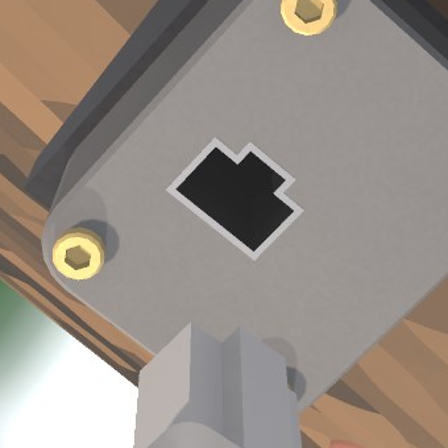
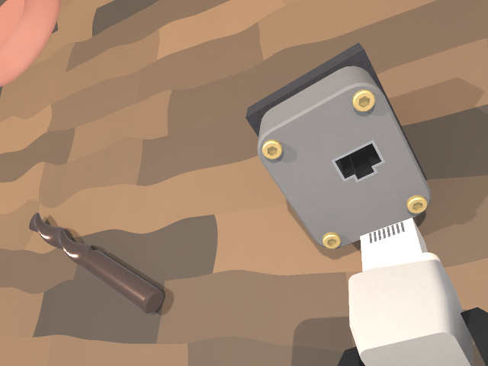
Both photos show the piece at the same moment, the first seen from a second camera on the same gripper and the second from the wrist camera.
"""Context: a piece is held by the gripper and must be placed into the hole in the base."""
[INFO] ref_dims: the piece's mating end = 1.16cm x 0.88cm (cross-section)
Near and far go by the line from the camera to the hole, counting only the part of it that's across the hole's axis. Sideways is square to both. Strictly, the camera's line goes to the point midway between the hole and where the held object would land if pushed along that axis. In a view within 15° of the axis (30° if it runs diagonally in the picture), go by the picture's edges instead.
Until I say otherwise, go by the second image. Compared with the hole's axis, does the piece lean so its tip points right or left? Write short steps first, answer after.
Tip at [391, 237]
30 mm back along its center line: [413, 352]
If it were straight, that would be at [436, 356]
The difference has a component of 20.9 px left
At about 6.77 px/mm, that's 20.9 / 6.77 = 3.1 mm
Its rear end leans asin(3.1 / 30) = 6° that way, so its tip points right
So: Right
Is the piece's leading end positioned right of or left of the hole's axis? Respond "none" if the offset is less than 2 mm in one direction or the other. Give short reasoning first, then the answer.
Tip at [391, 237], hole at [358, 161]
Gap along the axis ≈ 39.1 mm
Pushed straight in, it lands at [361, 158]
Its miss has a component of 4.5 px right
Scale that way ≈ 3.43 px/mm
Offset = 4.5 / 3.43 = 1.3 mm
So: none
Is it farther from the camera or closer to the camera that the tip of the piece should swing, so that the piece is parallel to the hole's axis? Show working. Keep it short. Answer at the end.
If it were straight, the piece would be seen about 39° from end-on
It's seen about 36° from end-on
Its rear end leans 39 - 36 = 3° closer to the camera, so its tip points farther from the camera
So: Closer
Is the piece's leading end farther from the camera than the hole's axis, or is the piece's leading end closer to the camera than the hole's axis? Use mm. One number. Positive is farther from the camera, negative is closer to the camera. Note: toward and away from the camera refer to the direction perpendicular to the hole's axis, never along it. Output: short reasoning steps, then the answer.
The second image: tip at [391, 237], hole at [358, 161]
The first image: tip at [218, 381], hole at [235, 200]
Let g be the gap along the axis, d the offset away from the second image's camera, and s the offset to the right in the second image
s ≈ 1.3 mm
In the second image it looks 18.2 mm out along the axis: 0.47 g + 0.88 d - 0.01 s = 18.2
In the first image it looks 15.1 mm out along the axis: 0.4 g - 0.61 d - 0.68 s = 15.1
Solving: g = 39.4 mm, d = -0.4 mm
So: -0.4
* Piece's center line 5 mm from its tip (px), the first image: [219, 421]
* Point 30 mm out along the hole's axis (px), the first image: [233, 333]
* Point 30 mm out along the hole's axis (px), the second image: [377, 217]
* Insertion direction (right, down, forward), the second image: [0.09, -0.49, 0.87]
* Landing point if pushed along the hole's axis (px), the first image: [225, 194]
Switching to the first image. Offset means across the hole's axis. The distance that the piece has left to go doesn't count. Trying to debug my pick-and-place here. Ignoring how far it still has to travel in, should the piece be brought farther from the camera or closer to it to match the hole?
Farther
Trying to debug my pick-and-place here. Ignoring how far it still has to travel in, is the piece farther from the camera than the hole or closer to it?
Closer
